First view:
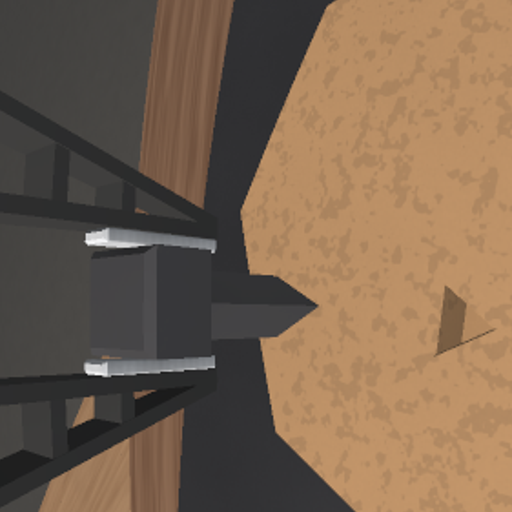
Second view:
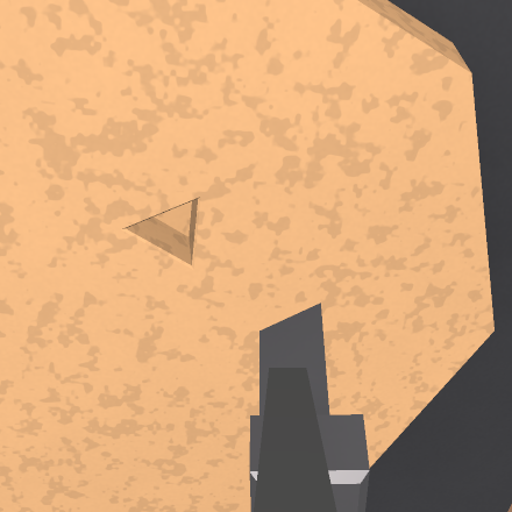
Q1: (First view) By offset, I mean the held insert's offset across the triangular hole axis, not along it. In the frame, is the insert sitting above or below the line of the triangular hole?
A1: Above
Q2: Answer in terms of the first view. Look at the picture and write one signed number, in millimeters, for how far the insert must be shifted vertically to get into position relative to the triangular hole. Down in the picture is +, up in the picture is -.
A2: +1.9 mm
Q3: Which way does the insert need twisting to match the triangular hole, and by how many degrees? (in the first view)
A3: Clockwise, 8°
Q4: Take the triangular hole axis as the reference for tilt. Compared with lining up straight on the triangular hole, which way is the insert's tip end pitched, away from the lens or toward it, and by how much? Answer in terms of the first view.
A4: Away from the lens, 6°
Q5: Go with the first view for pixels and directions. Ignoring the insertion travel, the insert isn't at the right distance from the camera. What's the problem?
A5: It's too far from the camera.
